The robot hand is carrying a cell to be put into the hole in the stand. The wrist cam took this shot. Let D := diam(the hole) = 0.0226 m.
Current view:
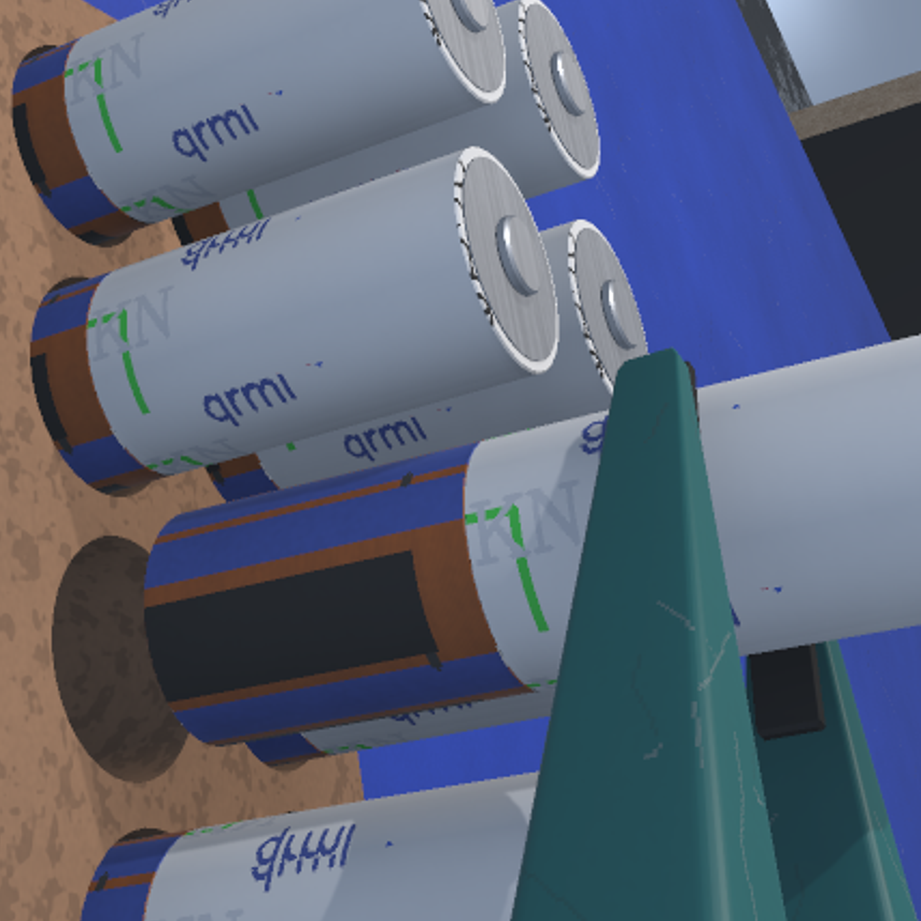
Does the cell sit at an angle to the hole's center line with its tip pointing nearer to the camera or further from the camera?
Nearer

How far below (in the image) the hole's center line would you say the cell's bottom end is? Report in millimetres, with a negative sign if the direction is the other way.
-1.0

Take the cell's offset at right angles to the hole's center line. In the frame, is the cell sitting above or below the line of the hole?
Above

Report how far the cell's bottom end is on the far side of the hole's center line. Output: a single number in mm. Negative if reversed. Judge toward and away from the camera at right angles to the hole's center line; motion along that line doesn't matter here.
-0.3

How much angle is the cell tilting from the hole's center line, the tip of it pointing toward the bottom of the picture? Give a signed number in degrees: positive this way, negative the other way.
-1

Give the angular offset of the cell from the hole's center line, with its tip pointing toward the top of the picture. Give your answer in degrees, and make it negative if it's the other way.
1
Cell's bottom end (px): [204, 627]
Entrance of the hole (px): [128, 656]
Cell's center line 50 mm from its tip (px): [736, 516]
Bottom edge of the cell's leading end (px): [225, 745]
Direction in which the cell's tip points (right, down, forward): [-0.88, 0.28, 0.38]
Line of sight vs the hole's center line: 55 deg
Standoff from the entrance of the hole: 9.0 mm
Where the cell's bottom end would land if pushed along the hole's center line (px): [124, 645]
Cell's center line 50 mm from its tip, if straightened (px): [729, 507]
